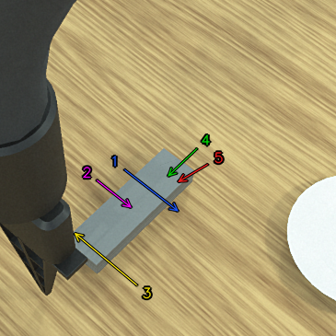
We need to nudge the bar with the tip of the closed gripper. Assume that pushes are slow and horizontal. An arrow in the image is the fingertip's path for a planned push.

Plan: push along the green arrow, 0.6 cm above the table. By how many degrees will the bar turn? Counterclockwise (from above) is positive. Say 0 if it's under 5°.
0
